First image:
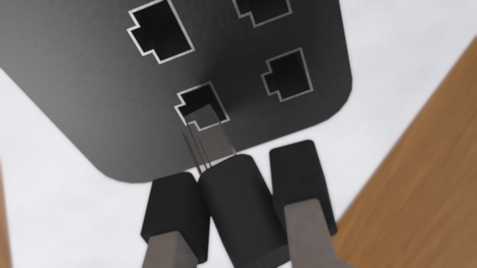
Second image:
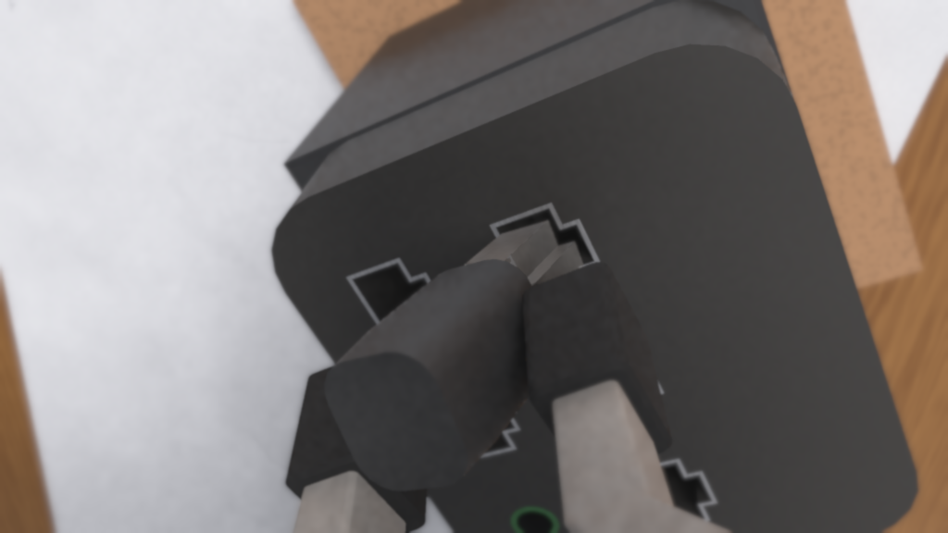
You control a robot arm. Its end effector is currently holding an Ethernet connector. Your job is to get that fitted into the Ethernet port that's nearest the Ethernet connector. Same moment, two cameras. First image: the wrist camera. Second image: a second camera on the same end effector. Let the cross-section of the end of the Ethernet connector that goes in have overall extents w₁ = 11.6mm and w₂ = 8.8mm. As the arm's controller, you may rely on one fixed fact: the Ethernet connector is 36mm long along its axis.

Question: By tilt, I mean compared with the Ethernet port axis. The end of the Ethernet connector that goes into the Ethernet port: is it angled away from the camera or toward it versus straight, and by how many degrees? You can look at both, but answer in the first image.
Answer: Toward the camera, 11°
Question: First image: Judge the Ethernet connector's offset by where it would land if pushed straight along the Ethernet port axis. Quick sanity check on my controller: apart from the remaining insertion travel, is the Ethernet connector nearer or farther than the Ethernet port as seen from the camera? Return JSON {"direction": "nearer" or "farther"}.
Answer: {"direction": "farther"}
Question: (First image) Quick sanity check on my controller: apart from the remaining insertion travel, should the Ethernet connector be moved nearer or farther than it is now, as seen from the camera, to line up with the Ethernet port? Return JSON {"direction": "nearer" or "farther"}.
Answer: {"direction": "nearer"}
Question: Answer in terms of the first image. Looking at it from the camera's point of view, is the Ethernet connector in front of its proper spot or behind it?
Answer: behind
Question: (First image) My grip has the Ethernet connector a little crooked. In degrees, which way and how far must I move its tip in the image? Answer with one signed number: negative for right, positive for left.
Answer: -14°
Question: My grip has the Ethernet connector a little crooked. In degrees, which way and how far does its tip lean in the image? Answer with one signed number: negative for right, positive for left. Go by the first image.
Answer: 14°
